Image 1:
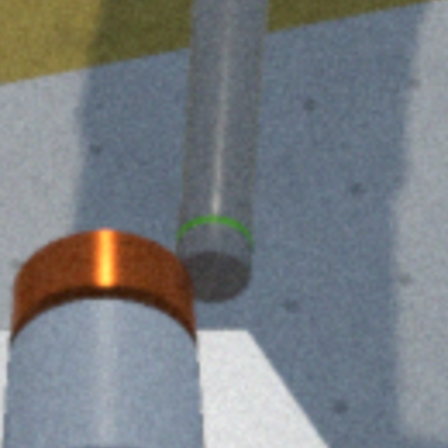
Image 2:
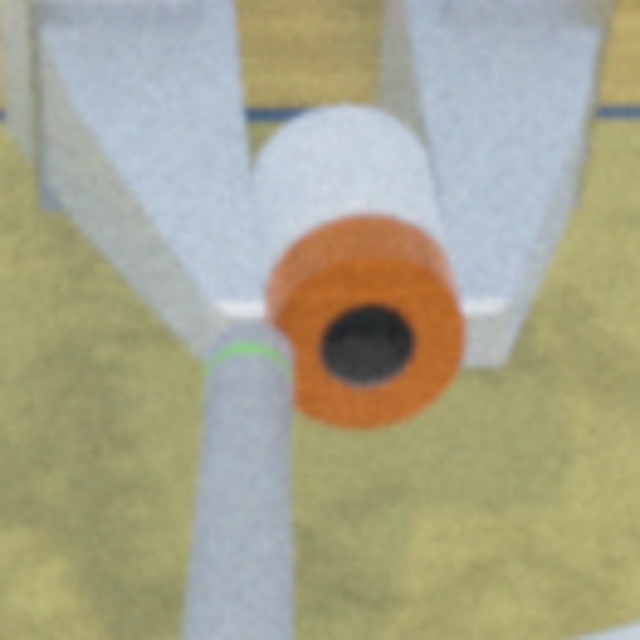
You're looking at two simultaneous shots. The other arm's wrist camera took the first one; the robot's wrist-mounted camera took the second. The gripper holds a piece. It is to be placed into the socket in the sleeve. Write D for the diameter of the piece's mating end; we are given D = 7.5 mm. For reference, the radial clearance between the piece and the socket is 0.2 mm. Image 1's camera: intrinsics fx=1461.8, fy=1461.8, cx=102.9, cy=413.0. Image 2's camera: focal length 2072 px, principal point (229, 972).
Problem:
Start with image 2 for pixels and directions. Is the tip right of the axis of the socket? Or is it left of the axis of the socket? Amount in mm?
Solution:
10.1 mm left
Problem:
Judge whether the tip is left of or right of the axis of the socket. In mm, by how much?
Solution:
10.1 mm left
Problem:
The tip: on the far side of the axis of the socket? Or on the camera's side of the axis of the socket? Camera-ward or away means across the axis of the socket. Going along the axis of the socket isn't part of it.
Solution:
Camera's side
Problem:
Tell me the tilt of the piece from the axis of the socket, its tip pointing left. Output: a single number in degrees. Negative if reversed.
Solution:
-5
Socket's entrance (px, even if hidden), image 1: (103, 296)
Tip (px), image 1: (211, 277)
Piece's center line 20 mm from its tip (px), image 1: (221, 140)
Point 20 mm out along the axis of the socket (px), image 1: (103, 156)
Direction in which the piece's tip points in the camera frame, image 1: [-0.09, 0.77, -0.63]
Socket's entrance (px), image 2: (367, 346)
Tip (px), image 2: (249, 358)
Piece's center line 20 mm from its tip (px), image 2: (243, 504)
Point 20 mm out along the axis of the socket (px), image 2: (394, 490)
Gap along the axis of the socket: 2.1 mm
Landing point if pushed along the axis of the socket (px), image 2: (247, 343)
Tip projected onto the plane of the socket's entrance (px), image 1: (212, 293)
